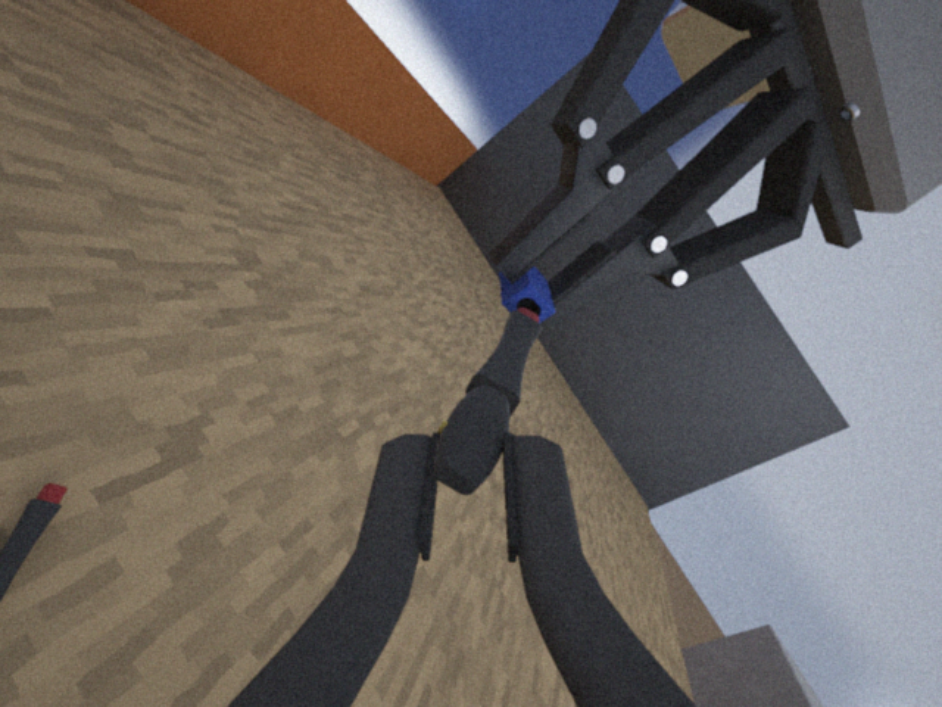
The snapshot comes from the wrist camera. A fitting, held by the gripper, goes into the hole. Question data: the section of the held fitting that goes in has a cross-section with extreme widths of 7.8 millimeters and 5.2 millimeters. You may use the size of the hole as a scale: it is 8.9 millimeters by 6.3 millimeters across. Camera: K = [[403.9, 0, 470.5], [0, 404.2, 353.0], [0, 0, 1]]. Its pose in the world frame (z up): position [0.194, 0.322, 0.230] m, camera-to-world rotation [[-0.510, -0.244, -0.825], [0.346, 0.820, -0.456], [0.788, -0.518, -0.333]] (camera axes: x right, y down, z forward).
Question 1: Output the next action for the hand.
Swing the fitting's tail end 10° right and 17° to the far side, pivoting on its tip. Turn it 24° clockwise, as seen from its tail end. Shift the fitting 1.0 mm right and 0.9 mm to the near side. Then push it straight in.
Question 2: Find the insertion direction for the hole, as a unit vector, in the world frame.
[-0.52, -0.85, 0.06]
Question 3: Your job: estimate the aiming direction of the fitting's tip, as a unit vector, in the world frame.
[-0.78, -0.62, 0.09]
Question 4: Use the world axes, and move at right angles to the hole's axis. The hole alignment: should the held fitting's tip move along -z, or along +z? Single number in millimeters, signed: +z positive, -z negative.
1.3
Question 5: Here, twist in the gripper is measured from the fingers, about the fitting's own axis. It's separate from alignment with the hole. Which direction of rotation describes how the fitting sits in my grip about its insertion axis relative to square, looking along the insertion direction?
Clockwise
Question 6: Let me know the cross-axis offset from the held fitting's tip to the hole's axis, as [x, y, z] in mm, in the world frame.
[0.4, -0.1, 1.3]
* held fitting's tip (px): [527, 317]
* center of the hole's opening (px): [528, 308]
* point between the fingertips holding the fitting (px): [471, 441]
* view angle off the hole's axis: 31°
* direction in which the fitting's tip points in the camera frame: [0.25, -0.36, 0.90]
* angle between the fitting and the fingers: 20°
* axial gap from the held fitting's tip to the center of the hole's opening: 3.5 mm
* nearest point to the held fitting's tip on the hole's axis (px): [529, 314]
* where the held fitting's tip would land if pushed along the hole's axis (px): [526, 311]
